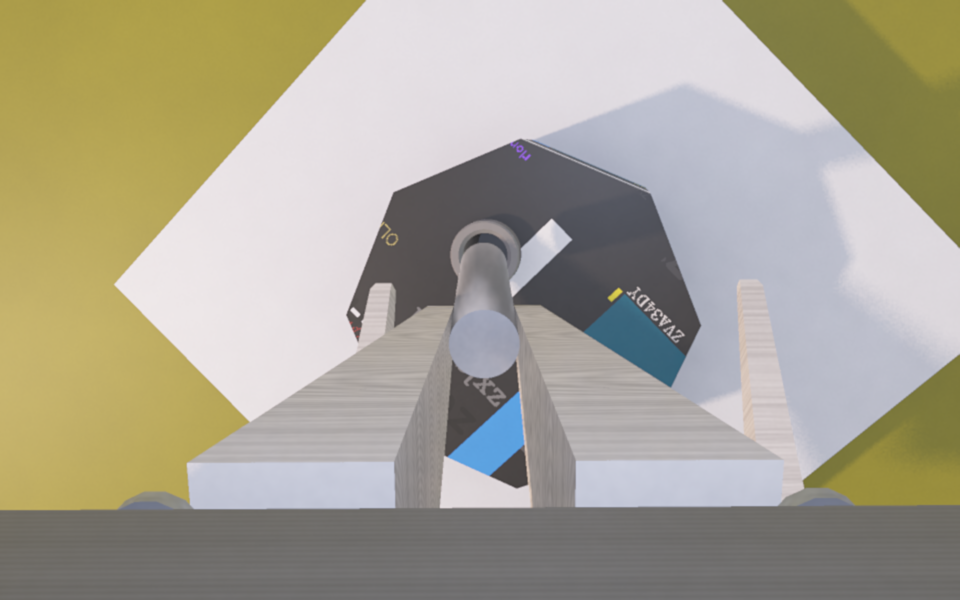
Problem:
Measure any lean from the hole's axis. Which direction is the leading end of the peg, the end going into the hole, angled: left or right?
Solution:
left
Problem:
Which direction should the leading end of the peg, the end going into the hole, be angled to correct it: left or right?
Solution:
right
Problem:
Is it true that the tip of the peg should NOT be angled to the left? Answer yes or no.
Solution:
yes
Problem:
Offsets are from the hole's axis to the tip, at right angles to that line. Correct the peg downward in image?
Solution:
No
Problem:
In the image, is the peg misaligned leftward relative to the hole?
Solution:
No
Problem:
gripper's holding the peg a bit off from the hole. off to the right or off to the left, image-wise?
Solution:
to the right
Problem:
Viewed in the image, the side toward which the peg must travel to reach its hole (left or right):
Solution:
Left
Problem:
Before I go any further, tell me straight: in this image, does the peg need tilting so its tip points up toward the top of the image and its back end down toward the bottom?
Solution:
No
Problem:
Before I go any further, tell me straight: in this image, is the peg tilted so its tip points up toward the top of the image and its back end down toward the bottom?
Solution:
Yes
